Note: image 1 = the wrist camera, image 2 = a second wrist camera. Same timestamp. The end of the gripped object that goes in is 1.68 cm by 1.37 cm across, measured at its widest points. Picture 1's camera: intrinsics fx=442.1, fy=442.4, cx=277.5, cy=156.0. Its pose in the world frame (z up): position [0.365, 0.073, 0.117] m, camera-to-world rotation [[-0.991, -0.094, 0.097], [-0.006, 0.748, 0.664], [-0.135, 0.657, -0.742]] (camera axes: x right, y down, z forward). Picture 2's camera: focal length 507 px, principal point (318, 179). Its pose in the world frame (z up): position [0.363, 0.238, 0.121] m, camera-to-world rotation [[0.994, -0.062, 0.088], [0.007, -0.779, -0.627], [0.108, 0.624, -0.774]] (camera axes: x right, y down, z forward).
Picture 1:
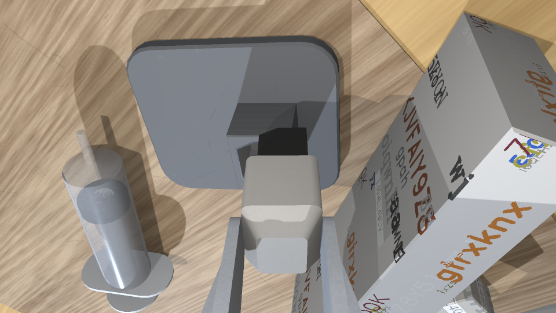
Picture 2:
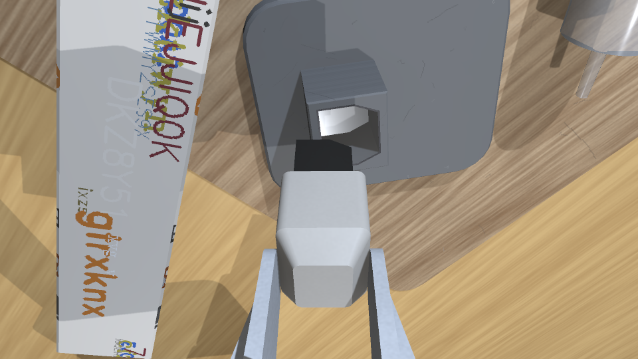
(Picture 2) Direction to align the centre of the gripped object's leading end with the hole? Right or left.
right
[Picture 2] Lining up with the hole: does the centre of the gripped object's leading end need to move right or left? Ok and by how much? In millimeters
right, 8.0 mm
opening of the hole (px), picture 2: (350, 136)
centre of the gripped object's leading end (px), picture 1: (282, 149)
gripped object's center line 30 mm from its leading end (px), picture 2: (323, 253)
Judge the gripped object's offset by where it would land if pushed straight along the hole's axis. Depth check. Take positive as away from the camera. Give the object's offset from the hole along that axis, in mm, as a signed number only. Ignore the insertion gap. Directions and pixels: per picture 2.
+6.1
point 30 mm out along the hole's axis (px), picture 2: (372, 218)
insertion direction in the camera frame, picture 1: [0.13, -0.66, 0.74]
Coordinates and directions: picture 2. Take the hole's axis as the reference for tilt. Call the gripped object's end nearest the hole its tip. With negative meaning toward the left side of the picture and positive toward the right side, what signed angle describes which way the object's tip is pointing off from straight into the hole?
+7°
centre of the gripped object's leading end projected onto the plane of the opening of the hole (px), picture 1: (283, 147)
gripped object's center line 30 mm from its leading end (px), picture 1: (282, 227)
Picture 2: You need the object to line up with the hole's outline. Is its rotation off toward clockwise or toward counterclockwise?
It's off toward clockwise.
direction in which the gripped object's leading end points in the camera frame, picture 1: [0.01, -0.65, 0.76]
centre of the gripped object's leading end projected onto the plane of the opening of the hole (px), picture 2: (323, 162)
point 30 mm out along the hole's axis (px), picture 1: (243, 240)
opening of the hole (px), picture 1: (262, 164)
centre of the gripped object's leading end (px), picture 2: (324, 165)
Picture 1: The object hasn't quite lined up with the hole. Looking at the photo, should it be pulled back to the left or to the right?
It should be pulled back to the left.
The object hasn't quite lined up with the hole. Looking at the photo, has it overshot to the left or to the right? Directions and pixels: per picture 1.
It has overshot to the right.
